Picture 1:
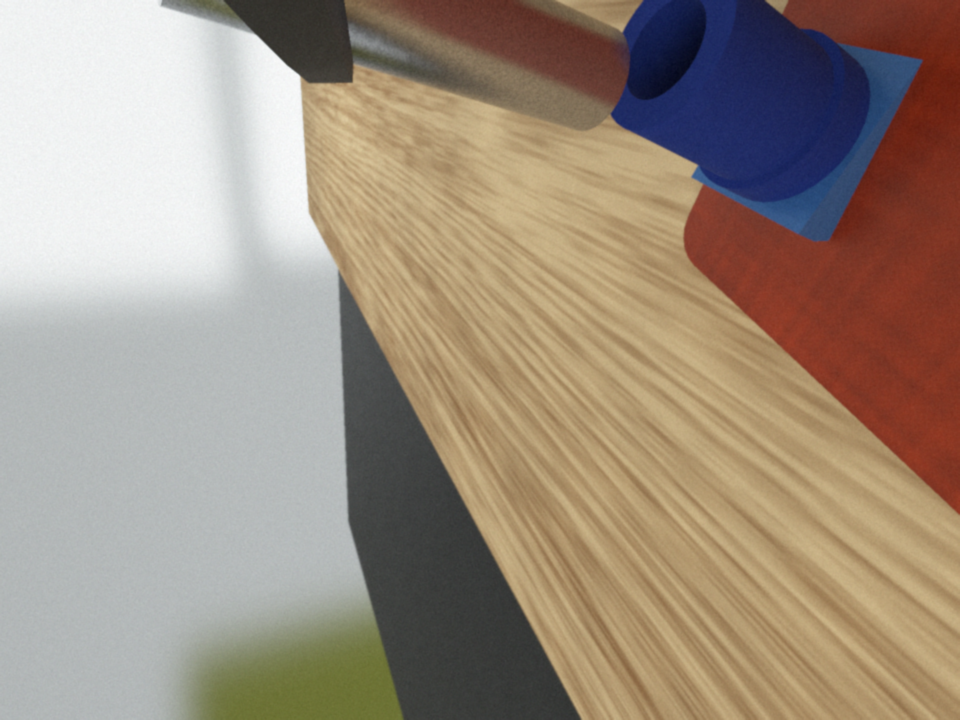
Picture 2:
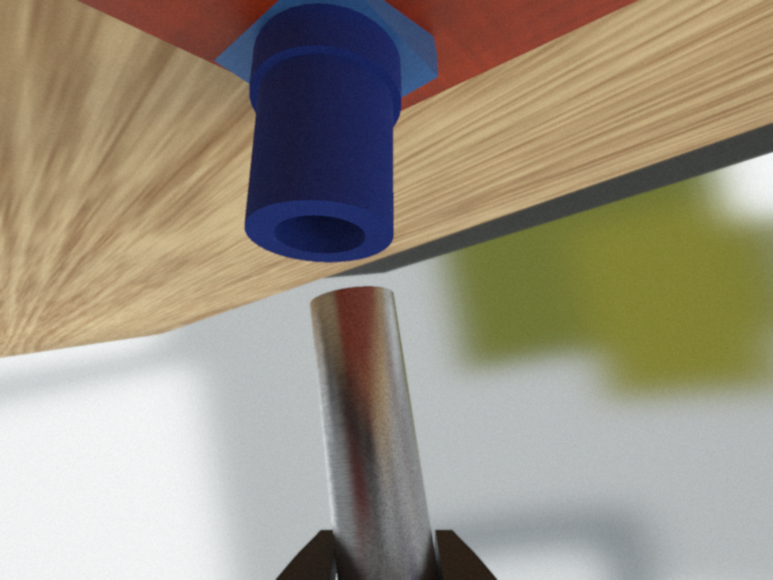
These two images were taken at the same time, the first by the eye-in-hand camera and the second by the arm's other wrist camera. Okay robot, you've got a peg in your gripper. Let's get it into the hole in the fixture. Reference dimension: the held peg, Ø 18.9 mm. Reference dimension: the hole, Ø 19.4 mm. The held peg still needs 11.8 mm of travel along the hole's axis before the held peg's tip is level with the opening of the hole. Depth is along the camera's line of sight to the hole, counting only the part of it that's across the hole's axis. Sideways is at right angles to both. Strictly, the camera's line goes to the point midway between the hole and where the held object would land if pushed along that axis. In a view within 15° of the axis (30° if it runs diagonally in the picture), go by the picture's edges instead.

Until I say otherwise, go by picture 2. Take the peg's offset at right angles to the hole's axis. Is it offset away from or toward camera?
Away
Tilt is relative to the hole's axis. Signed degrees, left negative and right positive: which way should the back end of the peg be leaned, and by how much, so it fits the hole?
-8°
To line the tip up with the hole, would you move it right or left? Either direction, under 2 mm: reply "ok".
Left
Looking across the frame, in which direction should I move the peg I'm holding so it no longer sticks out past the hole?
To the left.
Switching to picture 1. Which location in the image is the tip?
x=592, y=80
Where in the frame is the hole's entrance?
x=663, y=49
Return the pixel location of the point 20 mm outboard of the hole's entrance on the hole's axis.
x=588, y=1
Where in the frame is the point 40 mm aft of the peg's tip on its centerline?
x=407, y=11
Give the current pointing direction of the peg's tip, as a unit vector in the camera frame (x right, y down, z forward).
[0.83, -0.01, 0.56]
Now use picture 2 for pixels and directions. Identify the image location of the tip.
x=352, y=300
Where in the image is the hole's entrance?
x=320, y=236
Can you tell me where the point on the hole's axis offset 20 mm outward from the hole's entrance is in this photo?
x=316, y=327
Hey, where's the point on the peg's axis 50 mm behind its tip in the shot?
x=384, y=548
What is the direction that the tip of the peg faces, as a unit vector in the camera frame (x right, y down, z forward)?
[-0.15, -0.94, 0.29]
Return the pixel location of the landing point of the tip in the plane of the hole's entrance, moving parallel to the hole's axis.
x=353, y=251
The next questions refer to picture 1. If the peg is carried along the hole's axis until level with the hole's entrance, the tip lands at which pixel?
x=634, y=102
